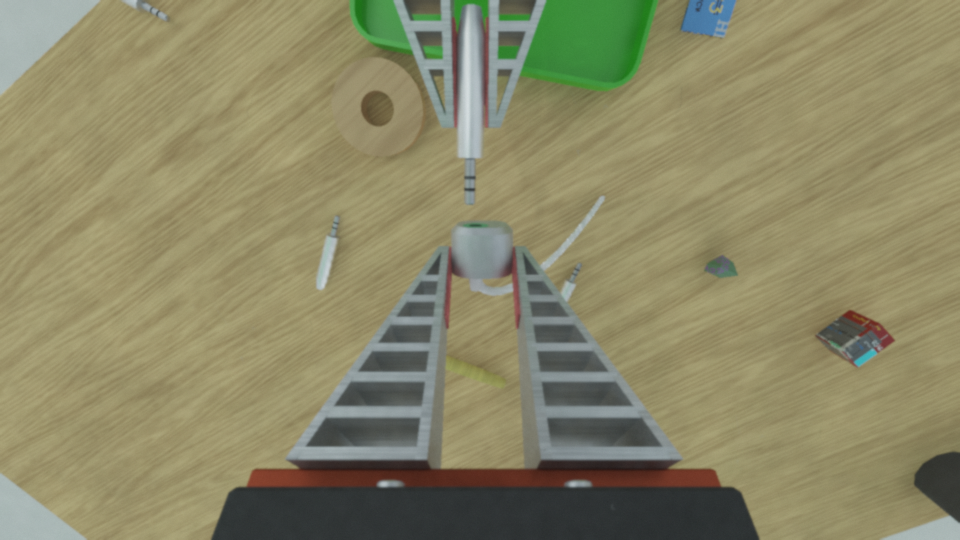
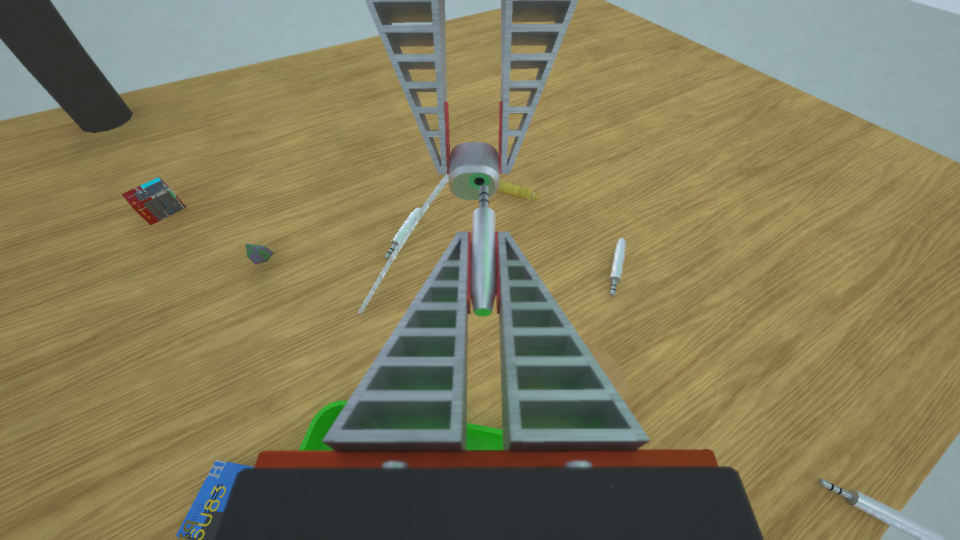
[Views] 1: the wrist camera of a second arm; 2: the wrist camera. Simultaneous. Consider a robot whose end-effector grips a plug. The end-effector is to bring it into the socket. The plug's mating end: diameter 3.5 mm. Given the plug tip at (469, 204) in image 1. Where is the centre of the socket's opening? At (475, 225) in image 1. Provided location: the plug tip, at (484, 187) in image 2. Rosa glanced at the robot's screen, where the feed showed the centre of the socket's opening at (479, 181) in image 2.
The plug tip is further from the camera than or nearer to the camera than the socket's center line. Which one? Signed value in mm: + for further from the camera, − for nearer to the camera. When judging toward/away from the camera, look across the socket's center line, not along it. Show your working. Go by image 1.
Image 1: tip at (469, 204), socket at (475, 225)
Image 2: tip at (484, 187), socket at (479, 181)
Let g be the gap along the axis, d the offset away from image 1's camera, and s the offset to the right in image 1
s ≈ -1.8 mm
In image 1 it looks 6.5 mm out along the axis: 0.98 g + 0.18 d = 6.5
In image 2 it looks 2.3 mm out along the axis: 0.67 g + 0.74 d + 0.01 s = 2.3
Solving: g = 7.3 mm, d = -3.4 mm
Final answer: -3.4
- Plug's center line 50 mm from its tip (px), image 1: (471, 20)
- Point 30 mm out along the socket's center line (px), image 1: (475, 127)
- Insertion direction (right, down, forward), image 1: [0.00, 0.96, 0.29]
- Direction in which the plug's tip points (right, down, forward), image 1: [-0.02, 0.96, 0.29]
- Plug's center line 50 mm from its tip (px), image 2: (482, 304)
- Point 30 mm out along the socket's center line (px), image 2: (479, 240)
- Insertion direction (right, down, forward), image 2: [0.00, -0.82, 0.57]
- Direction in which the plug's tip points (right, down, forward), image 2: [0.02, -0.82, 0.58]
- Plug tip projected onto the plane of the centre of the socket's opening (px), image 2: (483, 174)
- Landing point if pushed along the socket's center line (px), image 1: (469, 227)
